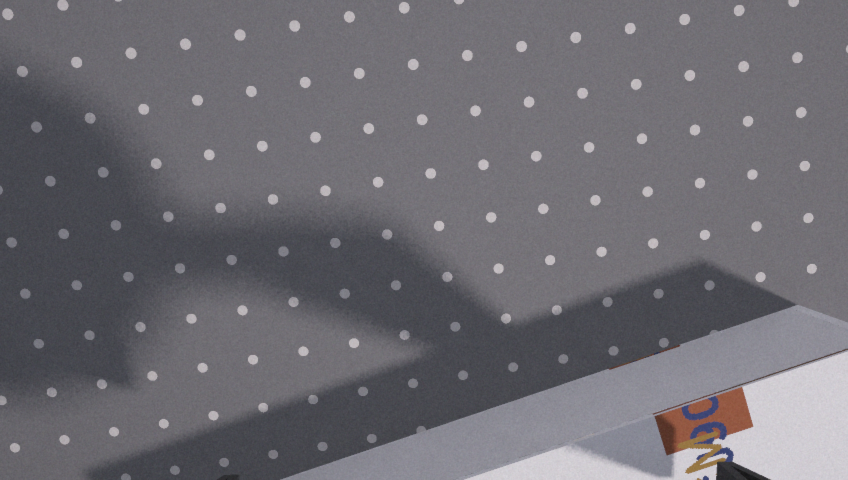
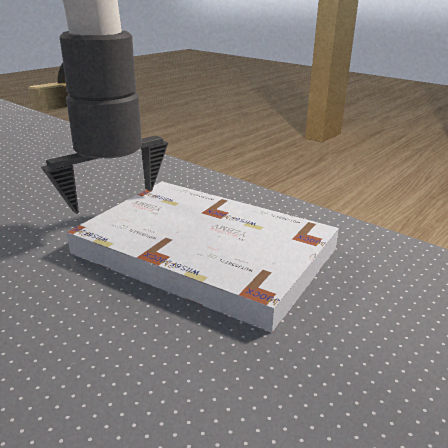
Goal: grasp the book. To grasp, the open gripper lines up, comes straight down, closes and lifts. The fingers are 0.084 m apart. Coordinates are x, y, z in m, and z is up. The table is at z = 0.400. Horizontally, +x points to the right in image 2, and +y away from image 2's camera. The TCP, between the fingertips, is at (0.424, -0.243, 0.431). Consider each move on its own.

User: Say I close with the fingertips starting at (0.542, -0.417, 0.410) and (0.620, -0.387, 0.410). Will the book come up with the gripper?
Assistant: No.

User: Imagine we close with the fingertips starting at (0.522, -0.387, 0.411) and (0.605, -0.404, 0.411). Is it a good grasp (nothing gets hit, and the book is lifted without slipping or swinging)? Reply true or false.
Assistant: false

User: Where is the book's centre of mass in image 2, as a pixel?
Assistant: (204, 240)

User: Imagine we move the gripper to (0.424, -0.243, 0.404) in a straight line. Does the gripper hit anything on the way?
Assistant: Yes.

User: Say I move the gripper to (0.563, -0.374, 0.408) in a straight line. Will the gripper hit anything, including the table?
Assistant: Yes
